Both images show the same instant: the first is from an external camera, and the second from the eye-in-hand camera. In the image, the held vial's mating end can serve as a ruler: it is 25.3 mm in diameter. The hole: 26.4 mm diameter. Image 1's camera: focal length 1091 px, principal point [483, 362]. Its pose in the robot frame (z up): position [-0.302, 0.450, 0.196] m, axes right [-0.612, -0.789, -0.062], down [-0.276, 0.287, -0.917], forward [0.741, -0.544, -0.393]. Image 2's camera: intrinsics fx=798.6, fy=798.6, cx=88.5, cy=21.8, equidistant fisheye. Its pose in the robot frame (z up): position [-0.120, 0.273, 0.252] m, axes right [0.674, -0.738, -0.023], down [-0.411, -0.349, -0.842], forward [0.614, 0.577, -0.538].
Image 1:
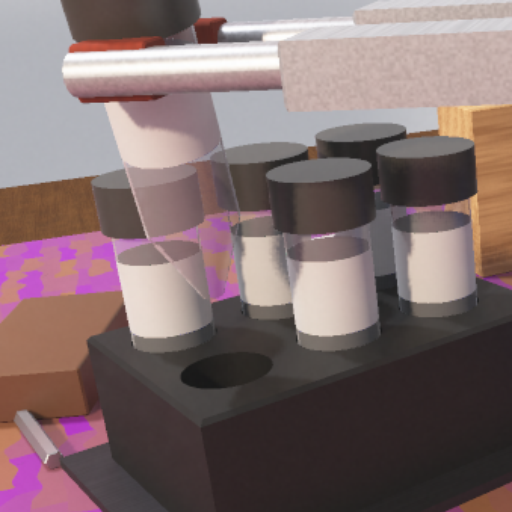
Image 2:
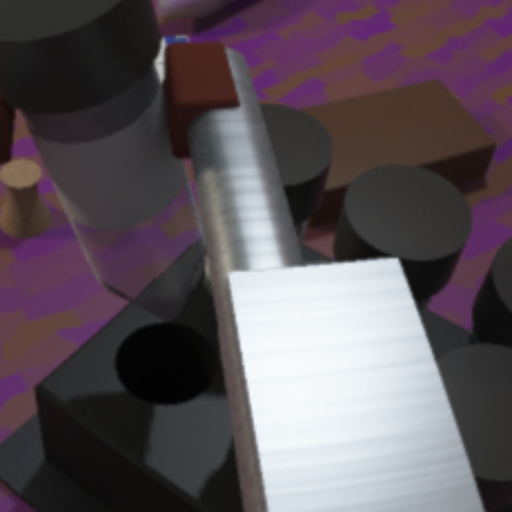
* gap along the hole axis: 24 mm

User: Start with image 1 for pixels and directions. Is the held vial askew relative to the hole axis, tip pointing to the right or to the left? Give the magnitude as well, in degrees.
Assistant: right, 5 deg

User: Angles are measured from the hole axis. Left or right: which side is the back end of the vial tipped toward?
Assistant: Left
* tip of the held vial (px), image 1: [213, 293]

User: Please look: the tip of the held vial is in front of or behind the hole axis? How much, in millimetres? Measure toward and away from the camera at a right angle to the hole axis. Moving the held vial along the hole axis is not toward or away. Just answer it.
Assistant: 0 mm

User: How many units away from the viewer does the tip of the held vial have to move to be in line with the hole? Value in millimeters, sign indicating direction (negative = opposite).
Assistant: 0
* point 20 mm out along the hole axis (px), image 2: [169, 317]
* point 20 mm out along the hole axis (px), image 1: [215, 304]
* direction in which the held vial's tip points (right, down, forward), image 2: [0.27, 0.80, 0.54]
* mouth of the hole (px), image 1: [226, 369]
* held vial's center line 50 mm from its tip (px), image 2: [116, 164]
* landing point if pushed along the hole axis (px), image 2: [164, 362]
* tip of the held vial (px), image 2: [169, 308]
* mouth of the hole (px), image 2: [165, 362]
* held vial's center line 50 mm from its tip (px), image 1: [166, 128]
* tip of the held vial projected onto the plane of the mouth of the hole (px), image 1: [226, 370]
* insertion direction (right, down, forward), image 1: [0.06, 0.92, 0.39]

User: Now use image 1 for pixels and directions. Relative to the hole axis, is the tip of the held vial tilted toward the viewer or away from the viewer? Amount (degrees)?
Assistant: away, 14 deg

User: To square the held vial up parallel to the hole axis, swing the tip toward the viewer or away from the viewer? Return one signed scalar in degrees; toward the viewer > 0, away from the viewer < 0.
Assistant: 14
